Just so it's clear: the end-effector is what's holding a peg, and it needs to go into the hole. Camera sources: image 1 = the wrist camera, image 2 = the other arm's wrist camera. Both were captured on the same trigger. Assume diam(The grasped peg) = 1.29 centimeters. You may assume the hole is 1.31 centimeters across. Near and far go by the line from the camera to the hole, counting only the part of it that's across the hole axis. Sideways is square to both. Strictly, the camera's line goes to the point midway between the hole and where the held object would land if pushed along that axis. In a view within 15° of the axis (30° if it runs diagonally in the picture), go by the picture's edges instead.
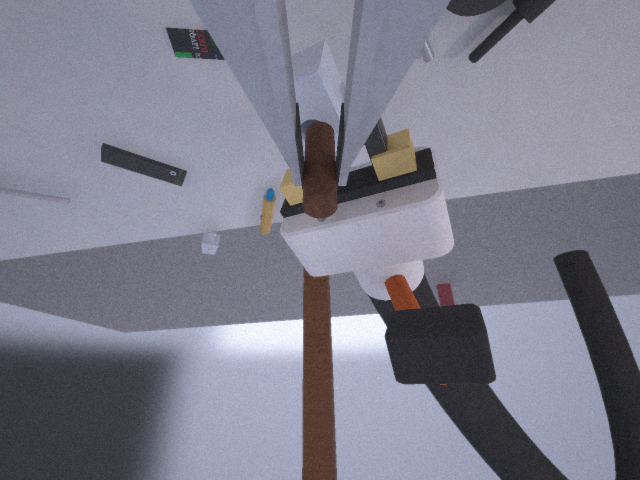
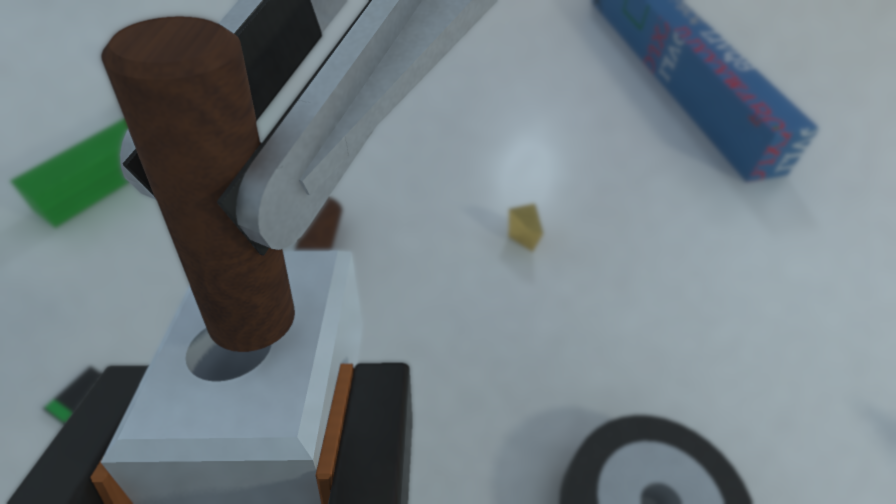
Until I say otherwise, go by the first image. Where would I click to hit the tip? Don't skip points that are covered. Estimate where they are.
(319, 132)
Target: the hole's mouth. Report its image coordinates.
(313, 132)
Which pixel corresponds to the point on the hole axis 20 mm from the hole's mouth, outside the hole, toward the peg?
(308, 160)
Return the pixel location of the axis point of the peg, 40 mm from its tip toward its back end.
(319, 200)
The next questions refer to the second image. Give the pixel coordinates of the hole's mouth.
(229, 347)
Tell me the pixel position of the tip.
(253, 321)
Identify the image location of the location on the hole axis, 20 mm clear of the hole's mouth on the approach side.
(191, 250)
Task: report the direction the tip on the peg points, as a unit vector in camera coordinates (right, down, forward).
[-0.06, 0.71, 0.70]
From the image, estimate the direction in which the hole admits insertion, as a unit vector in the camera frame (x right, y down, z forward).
[0.00, 0.76, 0.65]
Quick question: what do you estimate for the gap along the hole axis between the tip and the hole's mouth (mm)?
5 mm
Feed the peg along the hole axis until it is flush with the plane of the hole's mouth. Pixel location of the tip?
(259, 341)
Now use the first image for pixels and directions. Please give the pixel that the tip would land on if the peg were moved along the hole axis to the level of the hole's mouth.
(320, 126)
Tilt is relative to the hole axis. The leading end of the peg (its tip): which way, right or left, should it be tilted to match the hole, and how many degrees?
Right, 5°
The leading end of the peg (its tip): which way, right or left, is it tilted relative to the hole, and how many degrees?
Left, 5°
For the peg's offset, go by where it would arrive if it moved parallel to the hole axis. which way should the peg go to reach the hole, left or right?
left
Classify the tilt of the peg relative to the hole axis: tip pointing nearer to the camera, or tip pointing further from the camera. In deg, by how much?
nearer, 1°
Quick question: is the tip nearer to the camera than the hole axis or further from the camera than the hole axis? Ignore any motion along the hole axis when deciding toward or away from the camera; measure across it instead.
nearer
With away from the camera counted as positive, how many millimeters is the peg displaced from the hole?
-3 mm
